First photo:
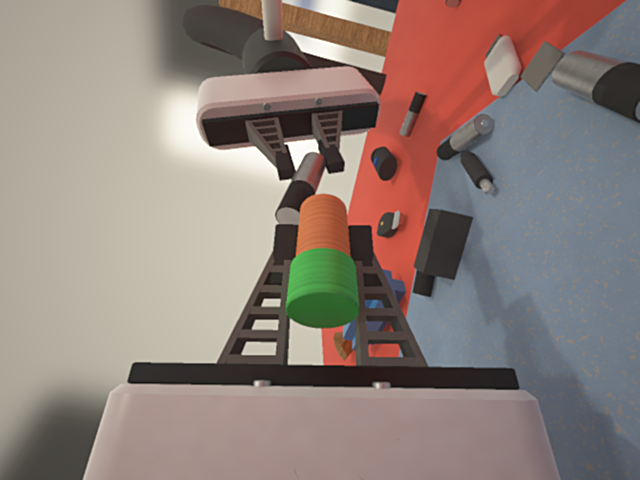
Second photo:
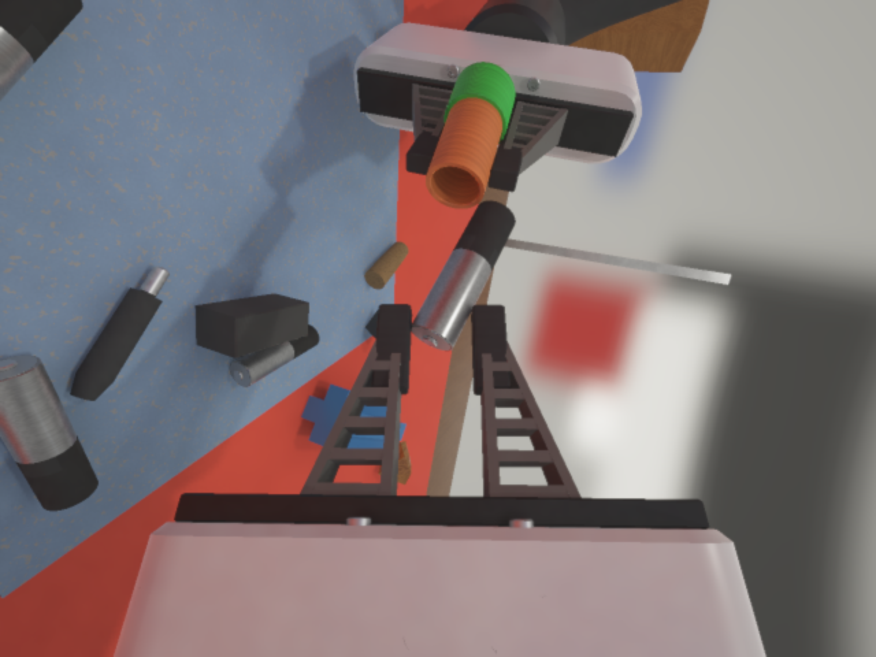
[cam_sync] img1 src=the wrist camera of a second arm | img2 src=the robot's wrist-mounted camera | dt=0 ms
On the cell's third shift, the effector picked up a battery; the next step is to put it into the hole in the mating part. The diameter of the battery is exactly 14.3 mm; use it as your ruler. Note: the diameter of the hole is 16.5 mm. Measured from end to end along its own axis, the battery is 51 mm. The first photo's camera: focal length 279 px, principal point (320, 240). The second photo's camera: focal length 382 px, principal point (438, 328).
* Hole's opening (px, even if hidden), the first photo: (323, 212)
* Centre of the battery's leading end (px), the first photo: (289, 218)
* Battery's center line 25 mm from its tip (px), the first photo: (303, 187)
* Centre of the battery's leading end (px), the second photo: (496, 215)
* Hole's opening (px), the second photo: (454, 187)
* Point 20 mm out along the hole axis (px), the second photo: (439, 235)
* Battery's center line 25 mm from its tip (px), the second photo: (465, 273)
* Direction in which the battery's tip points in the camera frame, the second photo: [0.44, -0.83, 0.34]
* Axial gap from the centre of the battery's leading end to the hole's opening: 3 mm
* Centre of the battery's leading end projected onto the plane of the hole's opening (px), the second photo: (497, 209)
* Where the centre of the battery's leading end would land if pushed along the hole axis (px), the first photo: (289, 222)
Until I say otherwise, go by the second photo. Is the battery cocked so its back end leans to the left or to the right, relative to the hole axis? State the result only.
Left
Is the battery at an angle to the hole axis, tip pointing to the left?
No
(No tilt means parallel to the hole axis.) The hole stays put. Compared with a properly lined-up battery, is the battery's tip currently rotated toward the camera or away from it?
The tip is rotated 2° toward the camera.
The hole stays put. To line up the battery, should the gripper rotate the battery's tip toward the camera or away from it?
Rotate the tip 2° away from the camera.
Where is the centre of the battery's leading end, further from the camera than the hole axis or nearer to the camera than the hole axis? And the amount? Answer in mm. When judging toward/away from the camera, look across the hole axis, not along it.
Further, 5 mm
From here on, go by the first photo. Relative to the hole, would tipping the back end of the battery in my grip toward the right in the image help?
No
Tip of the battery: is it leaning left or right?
Left.
